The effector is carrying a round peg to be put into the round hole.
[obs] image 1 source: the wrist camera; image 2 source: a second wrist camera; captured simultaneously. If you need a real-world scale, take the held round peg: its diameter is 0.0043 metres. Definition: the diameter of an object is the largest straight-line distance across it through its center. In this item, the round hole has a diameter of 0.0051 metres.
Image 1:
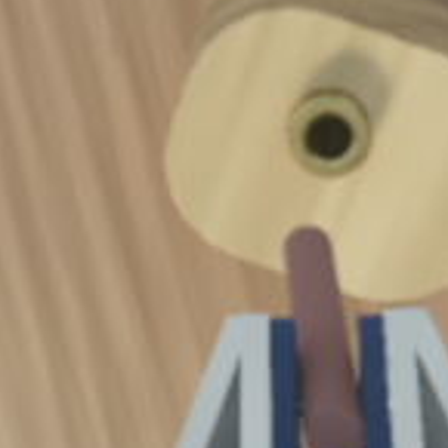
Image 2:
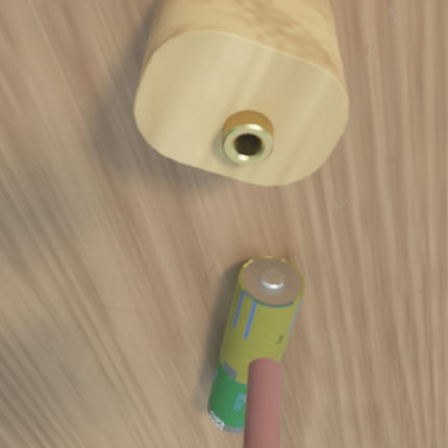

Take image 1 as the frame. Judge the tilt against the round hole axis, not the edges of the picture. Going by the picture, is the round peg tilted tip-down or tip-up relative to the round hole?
tip-up

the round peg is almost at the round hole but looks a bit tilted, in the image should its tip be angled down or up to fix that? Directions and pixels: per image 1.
its tip should be angled down.

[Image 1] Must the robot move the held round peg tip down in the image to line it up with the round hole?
Yes

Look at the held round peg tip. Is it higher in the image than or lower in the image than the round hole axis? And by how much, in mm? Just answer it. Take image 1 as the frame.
1 mm higher

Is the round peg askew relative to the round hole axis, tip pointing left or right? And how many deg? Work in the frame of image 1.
2.8° left

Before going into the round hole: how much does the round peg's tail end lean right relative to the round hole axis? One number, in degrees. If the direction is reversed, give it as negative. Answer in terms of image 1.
2.8

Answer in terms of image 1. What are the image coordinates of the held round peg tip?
(307,248)

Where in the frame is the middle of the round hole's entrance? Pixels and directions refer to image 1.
(329,138)

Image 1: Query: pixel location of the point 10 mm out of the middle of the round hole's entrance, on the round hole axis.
(330,162)

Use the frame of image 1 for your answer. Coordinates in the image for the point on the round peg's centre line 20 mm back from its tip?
(321,344)

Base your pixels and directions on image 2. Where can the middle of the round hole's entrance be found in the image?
(247,146)

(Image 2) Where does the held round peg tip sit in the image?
(264,368)

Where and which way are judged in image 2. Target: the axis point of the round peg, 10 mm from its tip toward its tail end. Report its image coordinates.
(261,438)

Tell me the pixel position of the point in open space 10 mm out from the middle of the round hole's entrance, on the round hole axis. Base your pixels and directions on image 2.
(247,184)

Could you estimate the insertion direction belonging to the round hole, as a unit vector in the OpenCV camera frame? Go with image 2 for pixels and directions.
[0.00, -0.66, 0.75]

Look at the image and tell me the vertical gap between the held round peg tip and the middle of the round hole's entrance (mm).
44

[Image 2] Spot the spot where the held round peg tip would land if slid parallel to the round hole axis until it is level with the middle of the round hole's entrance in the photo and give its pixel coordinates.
(261,152)

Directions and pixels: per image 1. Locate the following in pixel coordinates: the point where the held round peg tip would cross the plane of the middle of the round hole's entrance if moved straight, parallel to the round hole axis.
(305,127)

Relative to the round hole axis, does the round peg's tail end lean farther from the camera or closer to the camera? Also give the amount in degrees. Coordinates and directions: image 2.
4.8° closer
